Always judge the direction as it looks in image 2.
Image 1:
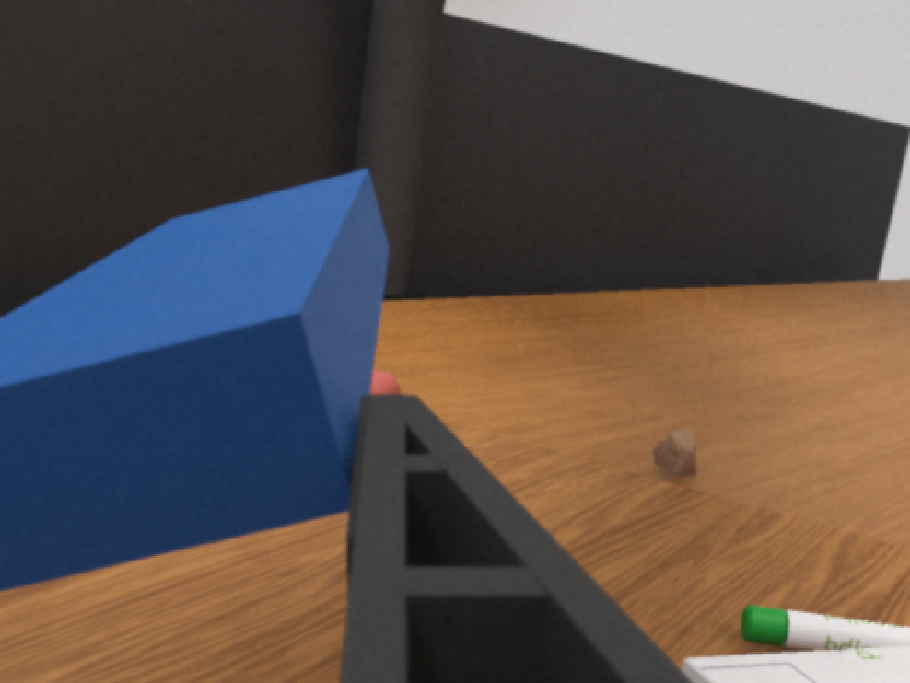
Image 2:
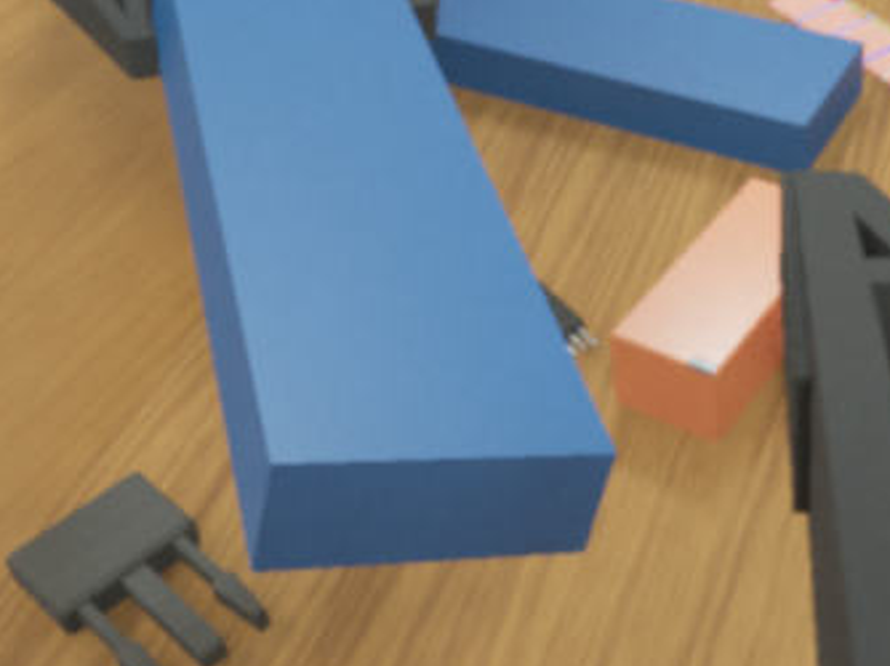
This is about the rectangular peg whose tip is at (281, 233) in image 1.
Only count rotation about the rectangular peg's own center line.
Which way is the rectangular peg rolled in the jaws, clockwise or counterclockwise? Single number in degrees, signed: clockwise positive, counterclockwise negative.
14.0
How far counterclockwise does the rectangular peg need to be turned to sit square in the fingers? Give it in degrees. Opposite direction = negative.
14.0
